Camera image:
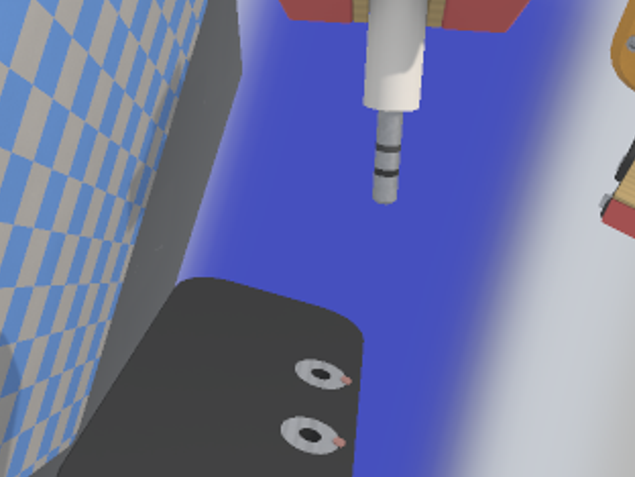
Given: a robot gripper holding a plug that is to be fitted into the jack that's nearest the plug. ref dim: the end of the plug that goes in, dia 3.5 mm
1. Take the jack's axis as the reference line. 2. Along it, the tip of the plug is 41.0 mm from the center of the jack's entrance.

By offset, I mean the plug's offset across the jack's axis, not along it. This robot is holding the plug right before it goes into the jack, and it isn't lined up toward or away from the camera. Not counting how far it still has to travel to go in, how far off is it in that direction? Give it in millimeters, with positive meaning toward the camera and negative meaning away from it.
+1.2 mm
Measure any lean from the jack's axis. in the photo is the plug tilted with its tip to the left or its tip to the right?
right
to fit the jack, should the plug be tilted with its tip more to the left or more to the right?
left
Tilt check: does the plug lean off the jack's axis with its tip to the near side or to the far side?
far side
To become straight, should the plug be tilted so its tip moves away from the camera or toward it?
It should be tilted so its tip moves toward the camera.
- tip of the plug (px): (384, 201)
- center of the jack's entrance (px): (310, 435)
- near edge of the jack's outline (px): (308, 441)
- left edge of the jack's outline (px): (298, 431)
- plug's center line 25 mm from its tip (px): (397, 24)
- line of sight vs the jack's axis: 58°
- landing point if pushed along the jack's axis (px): (309, 439)
